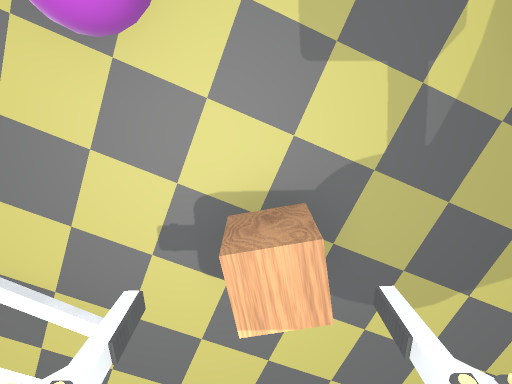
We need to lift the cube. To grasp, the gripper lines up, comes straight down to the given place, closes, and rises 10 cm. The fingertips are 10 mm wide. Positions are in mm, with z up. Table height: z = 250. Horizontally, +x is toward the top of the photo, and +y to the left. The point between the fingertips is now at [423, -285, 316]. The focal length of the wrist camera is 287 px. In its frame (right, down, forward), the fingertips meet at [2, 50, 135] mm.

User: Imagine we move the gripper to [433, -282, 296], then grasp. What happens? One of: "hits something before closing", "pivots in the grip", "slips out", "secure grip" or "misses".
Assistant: secure grip

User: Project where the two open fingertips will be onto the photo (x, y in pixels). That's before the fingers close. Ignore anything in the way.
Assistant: [149, 257] and [355, 253]

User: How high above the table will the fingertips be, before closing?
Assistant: 46 mm
